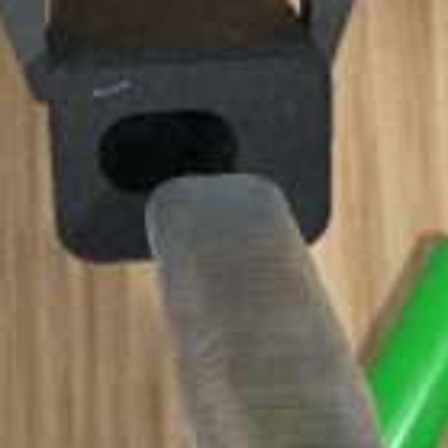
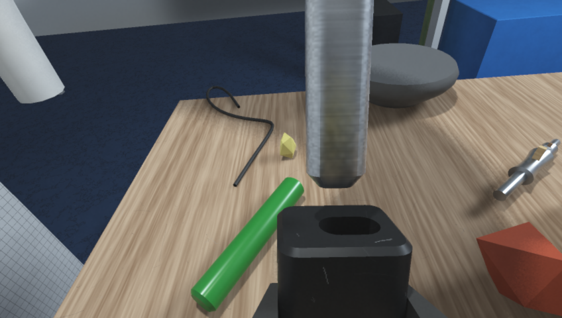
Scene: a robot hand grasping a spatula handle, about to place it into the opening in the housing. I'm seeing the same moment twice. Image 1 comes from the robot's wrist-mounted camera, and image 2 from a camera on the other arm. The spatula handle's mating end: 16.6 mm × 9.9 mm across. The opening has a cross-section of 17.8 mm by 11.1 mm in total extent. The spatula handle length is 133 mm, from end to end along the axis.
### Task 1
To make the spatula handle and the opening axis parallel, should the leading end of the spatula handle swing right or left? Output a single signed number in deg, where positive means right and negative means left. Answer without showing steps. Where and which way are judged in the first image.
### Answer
1.1
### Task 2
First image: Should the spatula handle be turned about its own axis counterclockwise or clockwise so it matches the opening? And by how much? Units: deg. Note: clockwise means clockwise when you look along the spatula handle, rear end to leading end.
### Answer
1.2 degrees counterclockwise
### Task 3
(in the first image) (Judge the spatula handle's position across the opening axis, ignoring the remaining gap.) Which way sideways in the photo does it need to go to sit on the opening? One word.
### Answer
left
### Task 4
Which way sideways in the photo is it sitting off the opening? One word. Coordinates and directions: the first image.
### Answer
right
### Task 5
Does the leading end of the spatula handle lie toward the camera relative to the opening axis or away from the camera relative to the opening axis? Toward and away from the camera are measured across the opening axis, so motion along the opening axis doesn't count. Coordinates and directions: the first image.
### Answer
Away
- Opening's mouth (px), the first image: (167, 152)
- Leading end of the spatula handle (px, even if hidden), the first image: (211, 200)
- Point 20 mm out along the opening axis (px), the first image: (181, 218)
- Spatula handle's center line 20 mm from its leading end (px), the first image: (235, 275)
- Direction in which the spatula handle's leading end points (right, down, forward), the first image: [-0.03, -0.33, 0.94]
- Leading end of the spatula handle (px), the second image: (335, 184)
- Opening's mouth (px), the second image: (349, 225)
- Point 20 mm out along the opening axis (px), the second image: (352, 158)
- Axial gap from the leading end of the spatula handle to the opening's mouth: 12 mm
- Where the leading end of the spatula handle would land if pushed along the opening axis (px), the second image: (333, 222)
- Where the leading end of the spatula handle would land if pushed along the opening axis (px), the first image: (201, 162)
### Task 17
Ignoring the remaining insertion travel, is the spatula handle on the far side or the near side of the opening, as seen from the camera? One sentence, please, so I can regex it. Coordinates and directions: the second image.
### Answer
It is on the far side.
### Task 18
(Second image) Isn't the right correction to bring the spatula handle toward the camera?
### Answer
Yes
